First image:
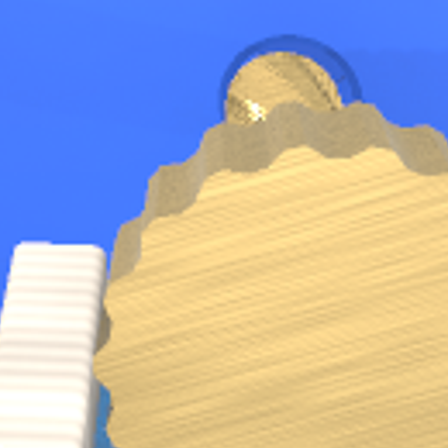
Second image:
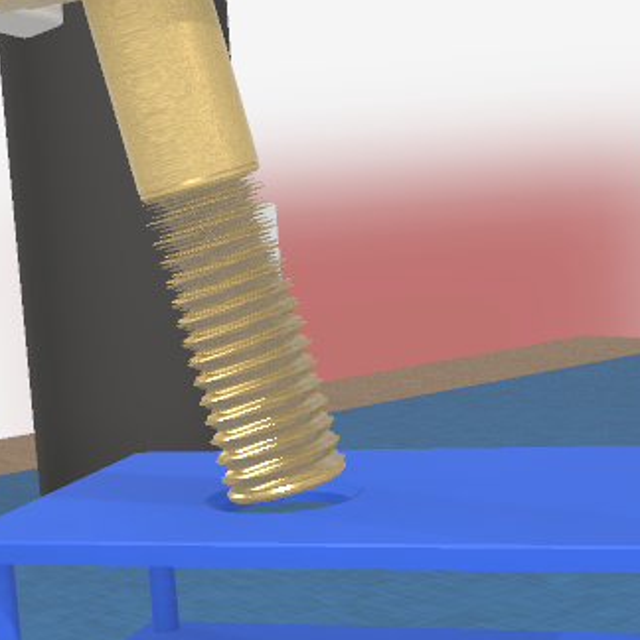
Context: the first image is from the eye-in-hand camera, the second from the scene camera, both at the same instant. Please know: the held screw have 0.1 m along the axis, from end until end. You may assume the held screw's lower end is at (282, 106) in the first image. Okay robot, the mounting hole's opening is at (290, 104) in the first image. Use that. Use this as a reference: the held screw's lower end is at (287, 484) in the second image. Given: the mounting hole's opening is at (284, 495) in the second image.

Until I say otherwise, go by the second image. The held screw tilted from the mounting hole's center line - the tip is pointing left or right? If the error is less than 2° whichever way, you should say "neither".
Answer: right

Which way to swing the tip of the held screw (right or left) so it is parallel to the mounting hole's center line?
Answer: left
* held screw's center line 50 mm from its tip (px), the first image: (299, 203)
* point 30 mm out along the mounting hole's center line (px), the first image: (269, 177)
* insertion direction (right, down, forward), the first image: [0.15, -0.47, 0.87]
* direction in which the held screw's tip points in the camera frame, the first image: [0.00, -0.36, 0.93]
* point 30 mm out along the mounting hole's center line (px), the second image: (268, 307)
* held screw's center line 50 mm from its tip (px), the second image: (199, 178)
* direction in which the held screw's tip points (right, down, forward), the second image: [0.28, 0.96, 0.07]
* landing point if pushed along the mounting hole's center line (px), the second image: (288, 496)
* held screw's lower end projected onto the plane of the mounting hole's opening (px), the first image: (283, 101)

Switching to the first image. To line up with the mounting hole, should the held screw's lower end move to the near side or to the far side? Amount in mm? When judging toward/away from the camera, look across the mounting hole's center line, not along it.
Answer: far side, 0.1 mm

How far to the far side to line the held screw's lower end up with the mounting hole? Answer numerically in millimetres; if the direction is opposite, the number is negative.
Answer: +0.1
